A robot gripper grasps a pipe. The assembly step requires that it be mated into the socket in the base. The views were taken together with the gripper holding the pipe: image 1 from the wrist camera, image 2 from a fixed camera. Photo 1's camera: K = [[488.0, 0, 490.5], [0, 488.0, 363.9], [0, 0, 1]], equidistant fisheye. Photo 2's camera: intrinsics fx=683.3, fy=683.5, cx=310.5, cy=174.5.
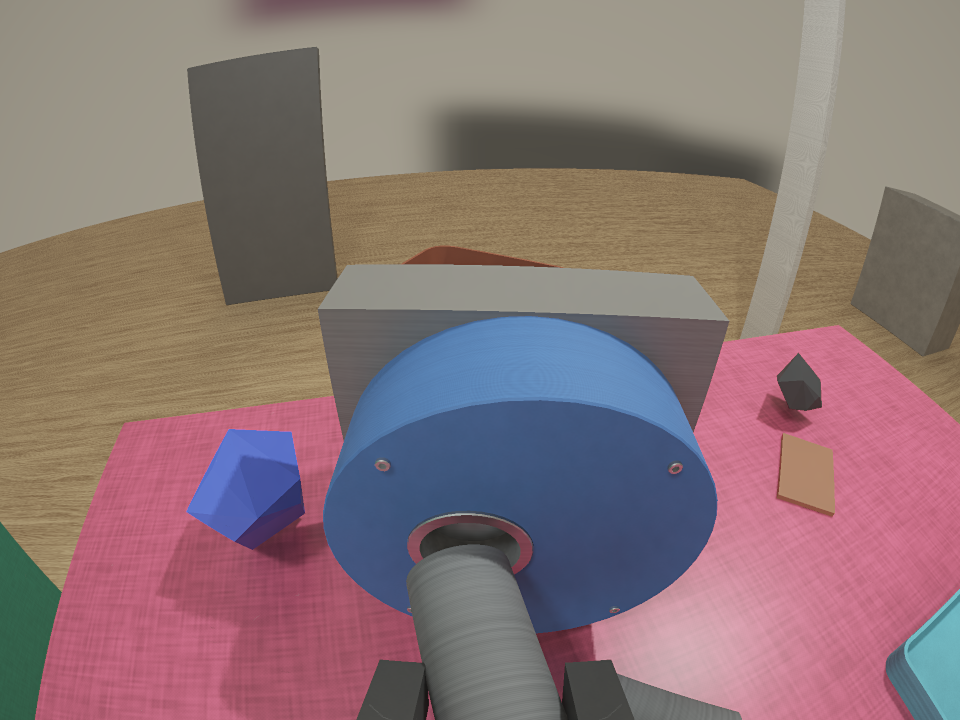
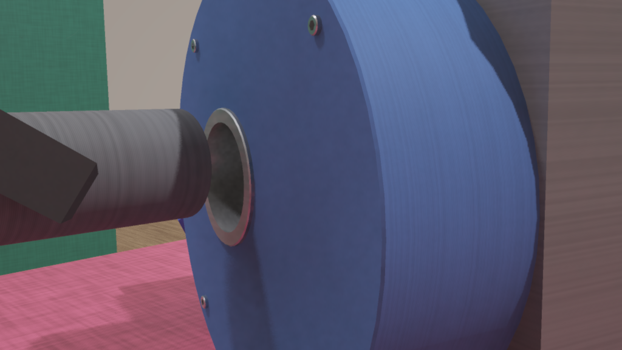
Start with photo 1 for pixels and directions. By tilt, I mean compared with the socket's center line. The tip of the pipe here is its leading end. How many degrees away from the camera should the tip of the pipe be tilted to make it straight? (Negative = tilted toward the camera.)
-2°

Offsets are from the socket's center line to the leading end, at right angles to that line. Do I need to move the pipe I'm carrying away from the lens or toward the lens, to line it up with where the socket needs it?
I need to move it away from the lens.

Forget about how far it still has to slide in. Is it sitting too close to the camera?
Yes

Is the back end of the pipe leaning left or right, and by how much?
Right, 15°

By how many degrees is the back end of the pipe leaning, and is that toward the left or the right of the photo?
15°, toward the right.

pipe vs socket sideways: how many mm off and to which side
3 mm, left

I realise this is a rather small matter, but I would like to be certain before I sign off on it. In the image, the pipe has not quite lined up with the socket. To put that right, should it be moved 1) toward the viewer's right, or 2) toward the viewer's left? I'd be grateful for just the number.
1

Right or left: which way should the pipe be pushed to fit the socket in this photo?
It should be pushed to the right.
